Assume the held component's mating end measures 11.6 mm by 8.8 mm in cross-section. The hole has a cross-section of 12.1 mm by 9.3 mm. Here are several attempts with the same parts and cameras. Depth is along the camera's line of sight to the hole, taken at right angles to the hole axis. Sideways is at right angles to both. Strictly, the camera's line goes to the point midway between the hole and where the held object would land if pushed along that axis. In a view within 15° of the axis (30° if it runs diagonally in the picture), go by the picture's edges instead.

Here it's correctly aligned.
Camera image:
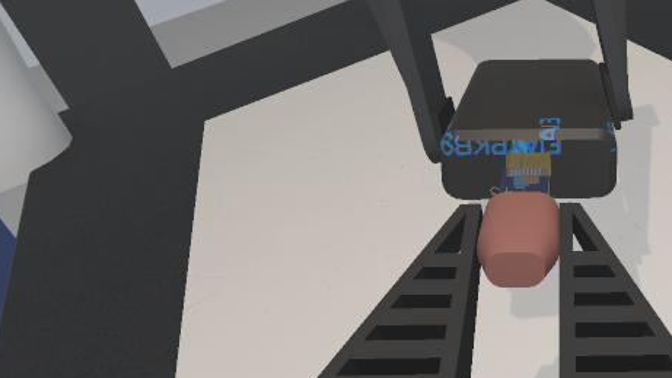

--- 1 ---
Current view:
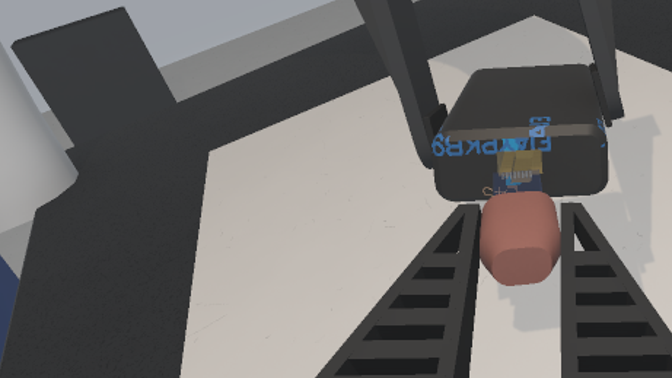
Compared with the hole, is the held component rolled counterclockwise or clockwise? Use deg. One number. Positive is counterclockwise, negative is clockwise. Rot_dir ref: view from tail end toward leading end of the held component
-1
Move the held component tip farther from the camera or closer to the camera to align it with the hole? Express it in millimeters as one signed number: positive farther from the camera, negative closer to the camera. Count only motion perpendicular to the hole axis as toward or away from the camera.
-1.5
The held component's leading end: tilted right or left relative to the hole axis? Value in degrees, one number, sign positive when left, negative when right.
6
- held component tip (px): (517, 182)
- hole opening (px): (519, 162)
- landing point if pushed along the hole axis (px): (519, 167)
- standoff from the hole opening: 8.4 mm

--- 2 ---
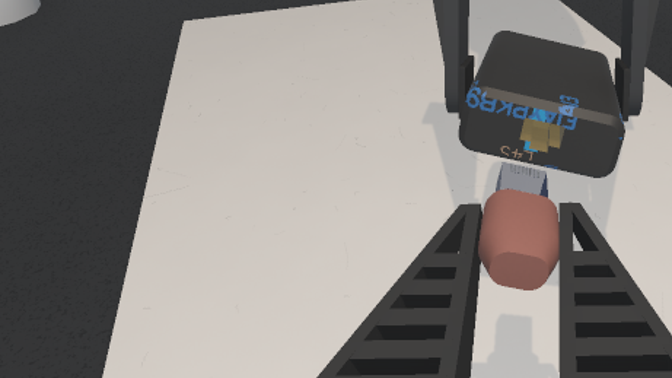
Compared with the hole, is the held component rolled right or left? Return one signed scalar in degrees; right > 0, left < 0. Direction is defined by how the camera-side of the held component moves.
2
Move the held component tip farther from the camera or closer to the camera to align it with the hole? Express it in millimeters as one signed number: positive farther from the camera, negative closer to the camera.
-2.7
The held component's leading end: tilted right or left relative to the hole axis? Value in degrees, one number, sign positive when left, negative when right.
4
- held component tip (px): (521, 177)
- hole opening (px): (542, 133)
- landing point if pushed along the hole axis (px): (526, 139)
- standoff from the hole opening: 20.6 mm

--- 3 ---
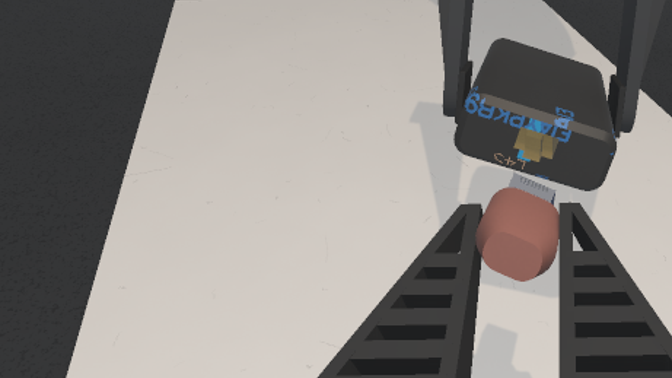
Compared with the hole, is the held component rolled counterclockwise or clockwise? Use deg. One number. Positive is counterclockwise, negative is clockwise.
-4
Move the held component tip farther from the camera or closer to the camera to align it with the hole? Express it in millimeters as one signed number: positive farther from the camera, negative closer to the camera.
-1.8
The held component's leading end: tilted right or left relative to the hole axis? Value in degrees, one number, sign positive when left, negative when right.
-4
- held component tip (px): (530, 192)
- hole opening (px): (536, 143)
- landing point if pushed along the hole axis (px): (534, 148)
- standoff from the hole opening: 24.2 mm

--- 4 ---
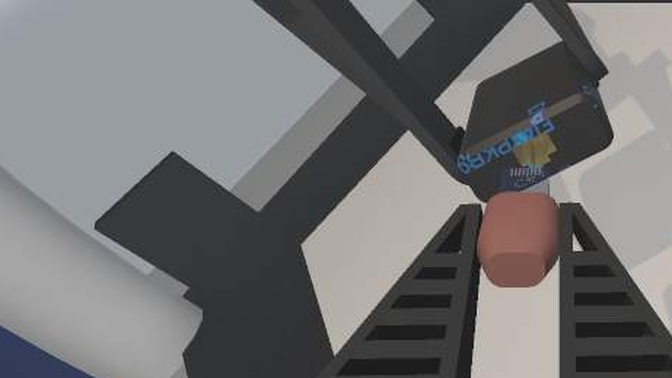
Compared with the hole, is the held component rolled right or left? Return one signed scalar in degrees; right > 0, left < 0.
26
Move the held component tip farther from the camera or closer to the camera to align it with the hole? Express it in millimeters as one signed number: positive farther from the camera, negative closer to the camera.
5.7
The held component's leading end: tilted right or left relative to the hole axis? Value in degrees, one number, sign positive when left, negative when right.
-4
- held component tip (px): (526, 178)
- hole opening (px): (534, 149)
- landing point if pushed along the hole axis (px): (526, 132)
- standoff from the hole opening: 27.0 mm

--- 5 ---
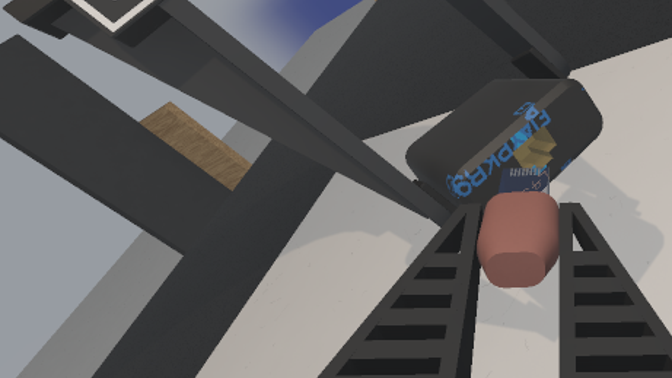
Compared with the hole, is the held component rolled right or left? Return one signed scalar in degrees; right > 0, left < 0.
29
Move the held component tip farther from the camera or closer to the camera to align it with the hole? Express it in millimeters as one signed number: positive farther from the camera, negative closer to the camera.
5.2
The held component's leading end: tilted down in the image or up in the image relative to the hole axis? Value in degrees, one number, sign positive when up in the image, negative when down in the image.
28
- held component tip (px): (526, 178)
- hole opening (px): (535, 148)
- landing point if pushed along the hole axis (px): (509, 172)
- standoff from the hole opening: 11.3 mm

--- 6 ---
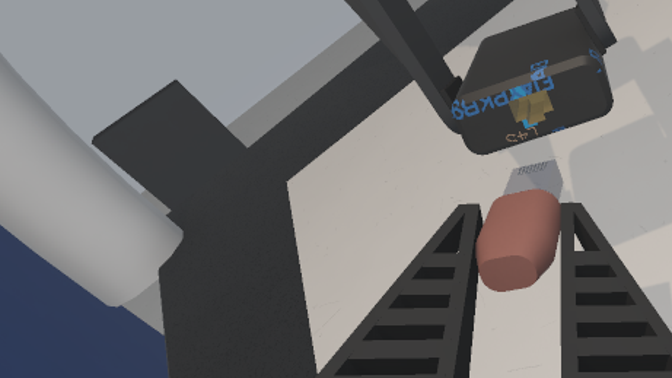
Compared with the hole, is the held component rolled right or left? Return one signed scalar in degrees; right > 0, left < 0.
1
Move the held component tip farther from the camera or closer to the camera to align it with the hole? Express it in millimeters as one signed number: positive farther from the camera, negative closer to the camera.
-6.5
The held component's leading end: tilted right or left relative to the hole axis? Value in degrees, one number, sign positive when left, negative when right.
-8
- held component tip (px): (538, 174)
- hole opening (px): (530, 105)
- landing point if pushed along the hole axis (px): (541, 126)
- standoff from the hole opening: 27.1 mm

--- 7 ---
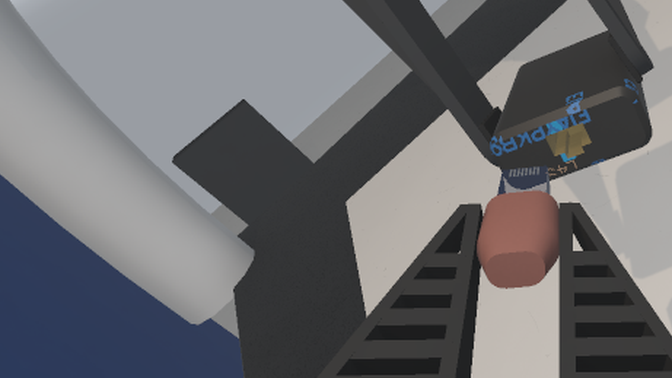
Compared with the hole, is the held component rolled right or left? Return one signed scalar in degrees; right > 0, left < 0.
18
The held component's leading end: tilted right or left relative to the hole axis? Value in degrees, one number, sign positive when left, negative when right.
3
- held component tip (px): (526, 178)
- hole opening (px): (568, 139)
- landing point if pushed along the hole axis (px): (536, 135)
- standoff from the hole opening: 23.7 mm
